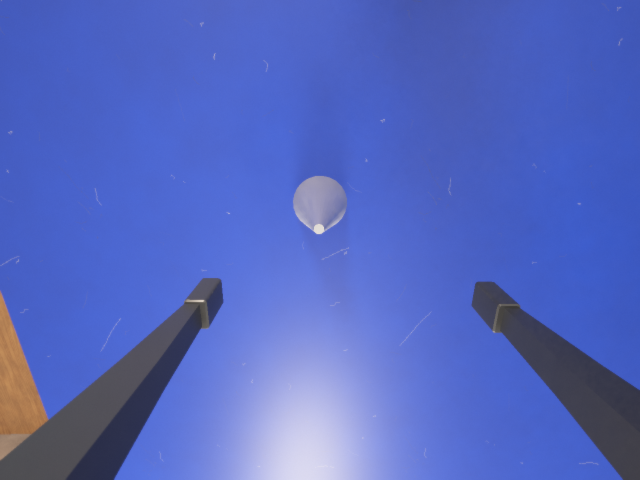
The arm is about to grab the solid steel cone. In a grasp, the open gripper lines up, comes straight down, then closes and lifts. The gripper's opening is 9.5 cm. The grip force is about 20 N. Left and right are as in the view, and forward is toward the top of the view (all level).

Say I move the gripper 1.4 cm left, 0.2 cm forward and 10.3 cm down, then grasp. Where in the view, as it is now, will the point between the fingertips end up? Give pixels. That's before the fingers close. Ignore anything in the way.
(316, 218)

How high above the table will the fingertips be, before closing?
5.0 cm

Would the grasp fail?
No.
